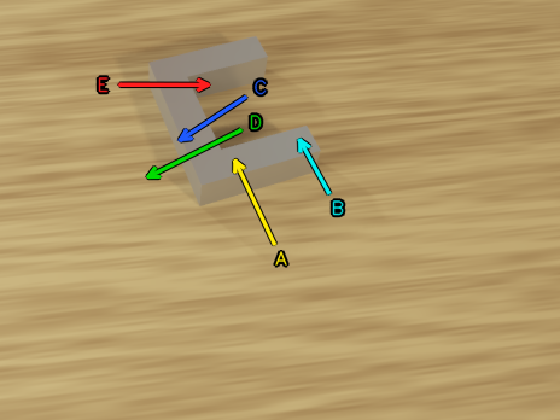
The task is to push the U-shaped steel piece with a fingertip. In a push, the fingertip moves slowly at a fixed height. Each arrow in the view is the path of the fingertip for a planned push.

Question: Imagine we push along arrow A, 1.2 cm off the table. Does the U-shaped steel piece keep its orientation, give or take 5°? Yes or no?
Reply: Yes
